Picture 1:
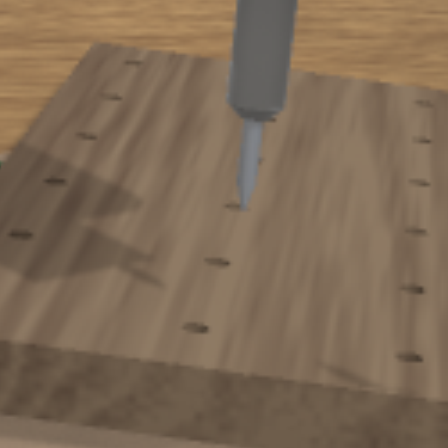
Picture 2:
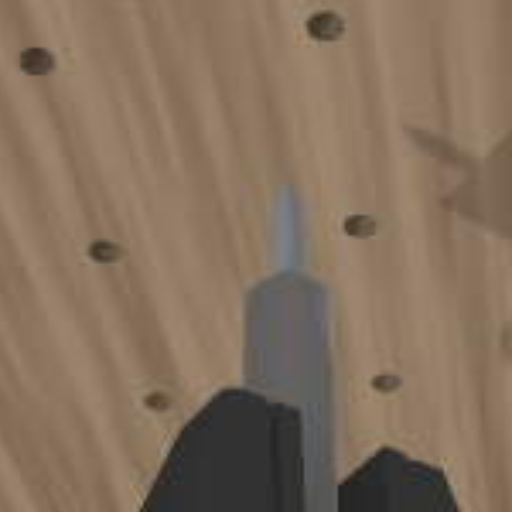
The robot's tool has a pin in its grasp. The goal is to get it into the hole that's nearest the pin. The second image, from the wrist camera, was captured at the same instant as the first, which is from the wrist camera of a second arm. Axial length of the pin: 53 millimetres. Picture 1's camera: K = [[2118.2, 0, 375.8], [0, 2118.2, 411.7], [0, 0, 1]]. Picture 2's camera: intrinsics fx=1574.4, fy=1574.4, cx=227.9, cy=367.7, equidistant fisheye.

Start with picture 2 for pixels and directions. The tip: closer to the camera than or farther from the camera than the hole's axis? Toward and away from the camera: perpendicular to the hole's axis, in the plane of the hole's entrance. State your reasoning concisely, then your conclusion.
Picture 2: tip at x=288, y=178, hole at x=325, y=26
Picture 1: tip at x=243, y=210, hole at x=195, y=328
Let g be the gap along the axis, d the offset away from picture 2's camera, and s the offset to the right in picture 2
s ≈ -4.0 mm
In picture 2 it looks 15.2 mm out along the axis: 0.65 g + 0.76 d + 0.01 s = 15.2
In picture 1 it looks 17.7 mm out along the axis: 0.94 g + 0.34 d + 0.07 s = 17.7
Solving: g = 17.2 mm, d = 5.3 mm
Answer: farther
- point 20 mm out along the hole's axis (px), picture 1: x=209, y=197
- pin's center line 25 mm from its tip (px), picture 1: x=262, y=40
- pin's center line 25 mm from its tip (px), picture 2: x=288, y=381
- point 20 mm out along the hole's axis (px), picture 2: x=328, y=159
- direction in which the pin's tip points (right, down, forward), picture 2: [0.02, -0.81, 0.58]
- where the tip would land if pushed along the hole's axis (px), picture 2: x=288, y=64
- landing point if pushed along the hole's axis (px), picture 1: x=230, y=321
